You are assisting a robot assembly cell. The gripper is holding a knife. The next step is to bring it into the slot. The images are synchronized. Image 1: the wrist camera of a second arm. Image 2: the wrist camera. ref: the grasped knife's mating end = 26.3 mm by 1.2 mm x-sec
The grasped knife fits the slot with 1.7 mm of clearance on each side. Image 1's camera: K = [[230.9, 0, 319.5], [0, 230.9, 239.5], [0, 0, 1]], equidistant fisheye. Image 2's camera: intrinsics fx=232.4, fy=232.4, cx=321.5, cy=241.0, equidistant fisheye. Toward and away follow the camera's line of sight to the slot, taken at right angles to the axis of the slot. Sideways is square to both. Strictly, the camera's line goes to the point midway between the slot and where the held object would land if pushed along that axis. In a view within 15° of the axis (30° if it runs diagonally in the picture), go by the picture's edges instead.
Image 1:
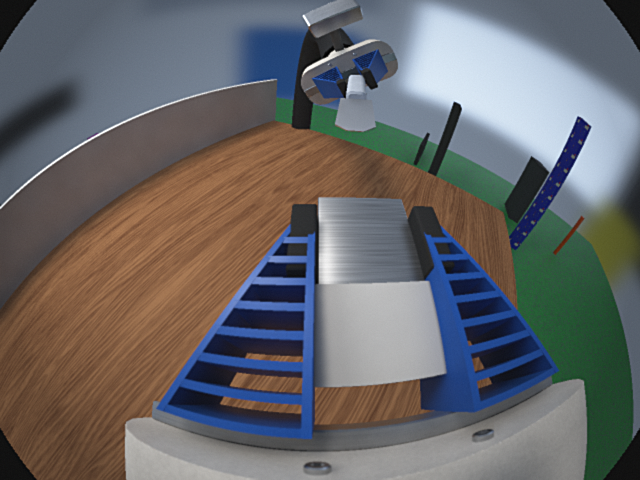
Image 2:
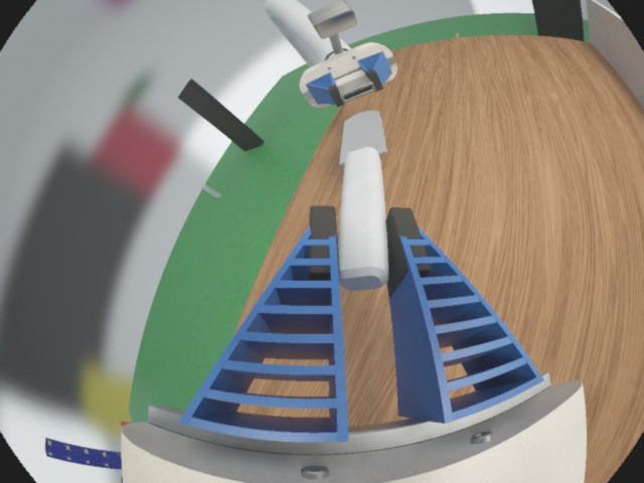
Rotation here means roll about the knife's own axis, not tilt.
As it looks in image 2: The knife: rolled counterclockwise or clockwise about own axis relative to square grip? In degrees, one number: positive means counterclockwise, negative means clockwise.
+27
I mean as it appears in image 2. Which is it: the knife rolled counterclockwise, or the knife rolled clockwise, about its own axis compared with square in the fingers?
counterclockwise
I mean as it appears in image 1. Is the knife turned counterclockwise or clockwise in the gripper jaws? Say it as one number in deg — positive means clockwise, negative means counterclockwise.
+27
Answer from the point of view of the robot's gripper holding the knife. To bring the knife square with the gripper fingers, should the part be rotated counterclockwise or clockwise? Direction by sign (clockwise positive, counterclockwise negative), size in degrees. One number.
+27
